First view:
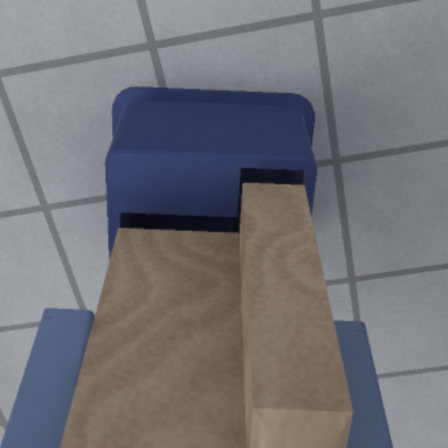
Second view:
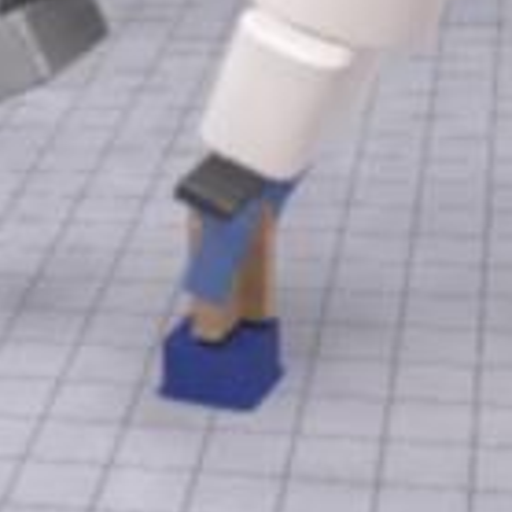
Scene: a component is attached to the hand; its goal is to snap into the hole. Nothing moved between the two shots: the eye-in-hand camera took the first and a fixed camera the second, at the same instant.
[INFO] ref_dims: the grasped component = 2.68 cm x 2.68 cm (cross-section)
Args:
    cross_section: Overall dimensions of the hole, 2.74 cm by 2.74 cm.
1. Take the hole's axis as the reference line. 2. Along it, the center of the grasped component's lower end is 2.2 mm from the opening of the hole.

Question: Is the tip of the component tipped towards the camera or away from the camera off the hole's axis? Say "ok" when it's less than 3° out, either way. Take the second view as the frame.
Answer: ok
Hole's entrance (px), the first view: (207, 242)
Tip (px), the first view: (207, 252)
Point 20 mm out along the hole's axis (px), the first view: (203, 336)
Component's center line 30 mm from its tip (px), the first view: (200, 419)
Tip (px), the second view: (221, 324)
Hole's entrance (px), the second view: (221, 330)
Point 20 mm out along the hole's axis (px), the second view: (220, 275)
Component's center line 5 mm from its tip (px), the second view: (221, 310)
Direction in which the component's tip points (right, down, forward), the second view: [0.06, 0.88, 0.47]
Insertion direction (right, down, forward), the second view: [0.06, 0.88, 0.47]
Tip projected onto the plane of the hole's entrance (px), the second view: (221, 330)
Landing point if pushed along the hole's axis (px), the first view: (207, 243)
